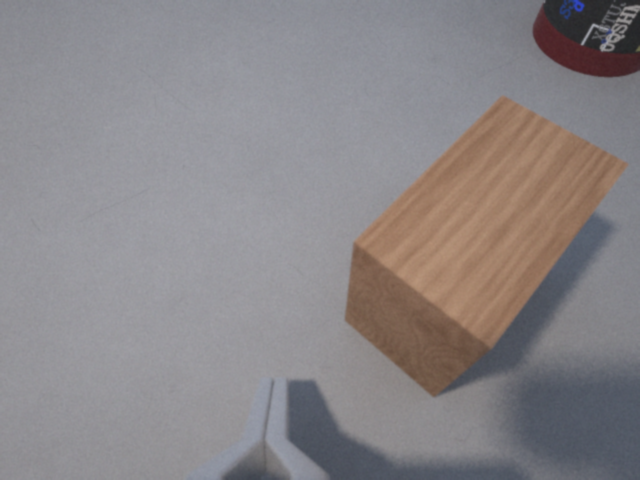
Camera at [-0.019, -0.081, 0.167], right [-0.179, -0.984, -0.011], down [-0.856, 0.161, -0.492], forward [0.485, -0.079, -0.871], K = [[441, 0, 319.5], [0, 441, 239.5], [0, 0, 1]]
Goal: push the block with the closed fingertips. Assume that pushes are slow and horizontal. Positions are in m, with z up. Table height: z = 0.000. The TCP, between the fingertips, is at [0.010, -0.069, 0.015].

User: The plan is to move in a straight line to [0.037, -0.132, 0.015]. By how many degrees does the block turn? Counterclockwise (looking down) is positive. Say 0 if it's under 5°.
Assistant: 0

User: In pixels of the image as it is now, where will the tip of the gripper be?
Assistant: [433, 289]
